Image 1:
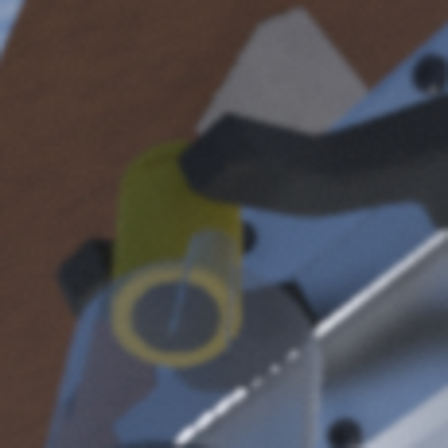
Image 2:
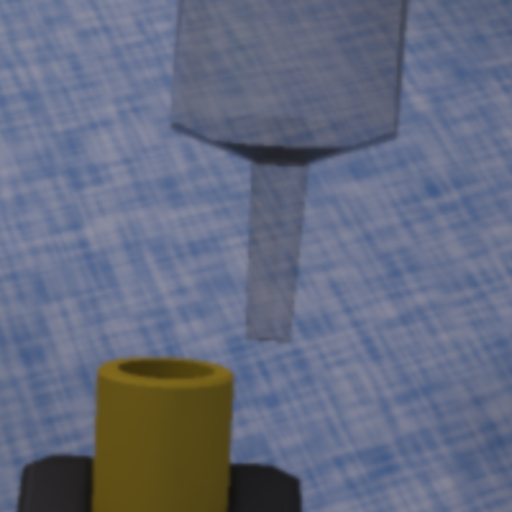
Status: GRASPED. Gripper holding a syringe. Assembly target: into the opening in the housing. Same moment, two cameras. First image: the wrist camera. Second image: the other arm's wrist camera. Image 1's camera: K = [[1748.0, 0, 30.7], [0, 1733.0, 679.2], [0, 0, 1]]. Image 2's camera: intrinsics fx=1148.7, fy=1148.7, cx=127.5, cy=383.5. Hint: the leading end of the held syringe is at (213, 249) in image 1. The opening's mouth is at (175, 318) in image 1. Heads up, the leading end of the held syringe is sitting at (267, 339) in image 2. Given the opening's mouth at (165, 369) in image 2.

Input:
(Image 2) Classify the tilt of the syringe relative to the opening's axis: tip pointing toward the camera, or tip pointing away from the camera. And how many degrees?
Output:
Toward, 7 degrees
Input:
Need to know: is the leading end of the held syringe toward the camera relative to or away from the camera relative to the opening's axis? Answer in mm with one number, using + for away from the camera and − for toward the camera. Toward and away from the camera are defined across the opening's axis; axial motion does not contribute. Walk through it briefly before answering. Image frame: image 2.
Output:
Image 2: tip at (267, 339), opening at (165, 369)
Image 1: tip at (213, 249), opening at (175, 318)
Let g be the gap along the axis, d the offset away from image 2's camera, and s the offset to the right in image 2
s ≈ 10.0 mm
In image 2 it looks 3.5 mm out along the axis: 0.98 g + 0.19 d - 0.01 s = 3.5
In image 1 it looks 3.5 mm across the axis (right is positive): -0.72 d + 0.7 s = 3.5
Solving: g = 2.7 mm, d = 4.9 mm
So: +4.9
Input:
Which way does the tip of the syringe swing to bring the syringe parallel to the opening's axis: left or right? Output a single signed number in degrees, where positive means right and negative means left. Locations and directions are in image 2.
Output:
+1
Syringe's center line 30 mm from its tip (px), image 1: (185, 427)
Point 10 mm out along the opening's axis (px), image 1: (173, 379)
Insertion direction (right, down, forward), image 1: [0.08, -0.76, 0.64]
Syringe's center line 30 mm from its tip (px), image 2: (288, 40)
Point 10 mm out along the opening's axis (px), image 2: (170, 268)
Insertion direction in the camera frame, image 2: [-0.04, 0.98, 0.21]
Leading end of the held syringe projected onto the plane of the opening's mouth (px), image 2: (265, 365)
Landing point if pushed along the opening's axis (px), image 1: (213, 233)
